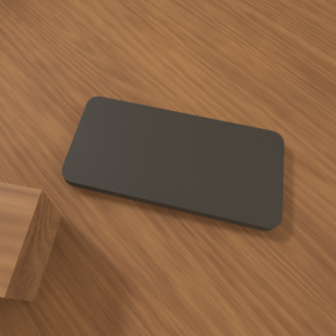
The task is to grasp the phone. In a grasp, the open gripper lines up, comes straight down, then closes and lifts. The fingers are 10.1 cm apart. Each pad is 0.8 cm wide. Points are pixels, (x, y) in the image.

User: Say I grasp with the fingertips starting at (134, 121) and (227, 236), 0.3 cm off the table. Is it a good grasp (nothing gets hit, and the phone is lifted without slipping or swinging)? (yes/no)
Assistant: no
